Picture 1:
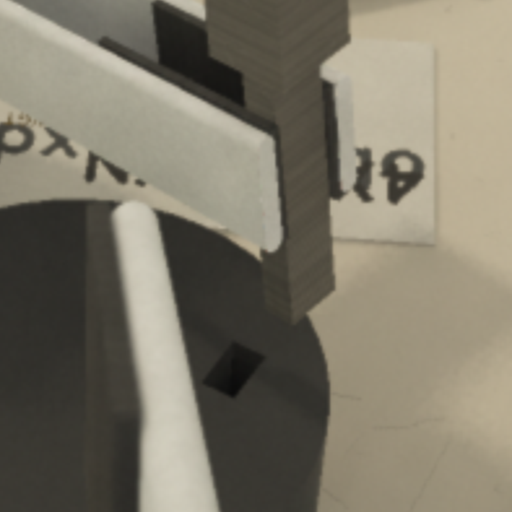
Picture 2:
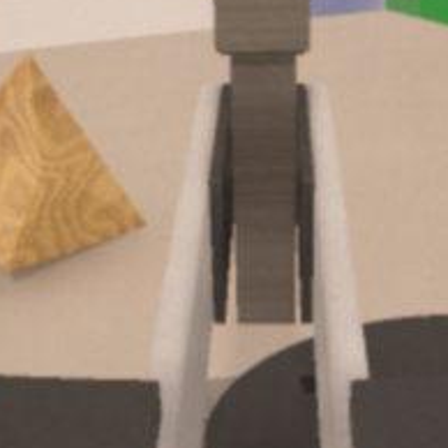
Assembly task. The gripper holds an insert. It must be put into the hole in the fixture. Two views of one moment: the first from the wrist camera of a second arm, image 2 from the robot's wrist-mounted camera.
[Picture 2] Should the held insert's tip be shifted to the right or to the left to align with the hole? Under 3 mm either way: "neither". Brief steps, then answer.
Tip at (266, 315), hole at (330, 380)
Gap along the axis ≈ 10.1 mm
Pushed straight in, it lands at (269, 373)
Its miss has a component of 61.1 px to the left
Scale that way ≈ 6.48 px/mm
Offset = 61.1 / 6.48 = 9.4 mm
Answer: right
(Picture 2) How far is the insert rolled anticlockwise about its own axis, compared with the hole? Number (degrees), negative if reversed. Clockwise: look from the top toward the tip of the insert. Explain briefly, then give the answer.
Across its tip, its midline runs from (237, 315) to (295, 315)
Matched to the hole, that would run from (237, 319) to (294, 311)
So it's rolled about 13° clockwise
Answer: -13
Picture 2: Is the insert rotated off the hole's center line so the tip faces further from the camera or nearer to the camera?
further
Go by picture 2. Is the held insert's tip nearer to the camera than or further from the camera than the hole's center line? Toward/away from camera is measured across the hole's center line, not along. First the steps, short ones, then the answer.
Picture 2: tip at (266, 315), hole at (330, 380)
Picture 1: tip at (300, 299), hole at (233, 369)
Let g be the gap along the axis, d the offset away from picture 2's camera, and s the offset to the right in picture 2
s ≈ -9.4 mm
In picture 2 it looks 10.2 mm out along the axis: 0.87 g + 0.49 d + 0.02 s = 10.2
In picture 1 it looks 10.5 mm out along the axis: 0.64 g - 0.49 d - 0.6 s = 10.5
Solving: g = 10.1 mm, d = 3.3 mm
Answer: further
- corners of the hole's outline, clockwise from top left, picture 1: (233, 341), (266, 356), (234, 398), (200, 382)
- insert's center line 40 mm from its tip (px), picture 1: (282, 75)
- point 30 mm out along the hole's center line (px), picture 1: (244, 223)
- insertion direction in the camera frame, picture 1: [0.05, 0.69, 0.73]
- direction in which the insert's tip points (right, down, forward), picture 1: [0.17, 0.73, 0.66]
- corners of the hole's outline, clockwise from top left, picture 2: (297, 377), (354, 368), (364, 383), (306, 393)
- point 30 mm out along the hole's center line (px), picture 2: (325, 196)
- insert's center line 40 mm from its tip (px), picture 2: (263, 66)
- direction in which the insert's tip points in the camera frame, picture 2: [0.02, 0.94, 0.35]
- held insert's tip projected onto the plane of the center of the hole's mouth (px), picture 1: (295, 346)
